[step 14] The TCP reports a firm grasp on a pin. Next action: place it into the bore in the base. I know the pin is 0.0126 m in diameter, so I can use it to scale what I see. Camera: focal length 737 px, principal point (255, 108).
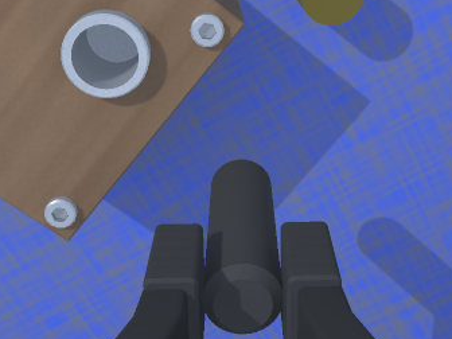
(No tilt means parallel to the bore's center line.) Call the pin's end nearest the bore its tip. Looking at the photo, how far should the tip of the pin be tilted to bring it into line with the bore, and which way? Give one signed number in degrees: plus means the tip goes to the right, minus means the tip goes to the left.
-2.8°
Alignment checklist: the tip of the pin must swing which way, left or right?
left
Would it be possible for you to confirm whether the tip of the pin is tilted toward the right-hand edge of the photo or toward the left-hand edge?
It is tilted toward the right-hand edge.
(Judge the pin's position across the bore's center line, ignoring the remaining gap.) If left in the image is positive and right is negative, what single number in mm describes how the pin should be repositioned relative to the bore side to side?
+30 mm
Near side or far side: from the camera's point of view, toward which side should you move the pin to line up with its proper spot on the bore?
Near side
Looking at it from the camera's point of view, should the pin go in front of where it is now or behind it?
front
